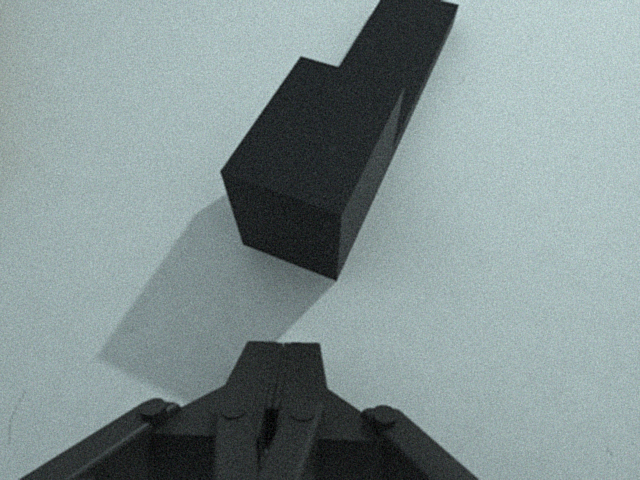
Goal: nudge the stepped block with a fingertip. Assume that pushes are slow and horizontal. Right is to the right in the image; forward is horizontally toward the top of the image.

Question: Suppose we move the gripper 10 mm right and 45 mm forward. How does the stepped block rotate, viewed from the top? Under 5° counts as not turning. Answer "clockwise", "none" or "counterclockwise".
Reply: none
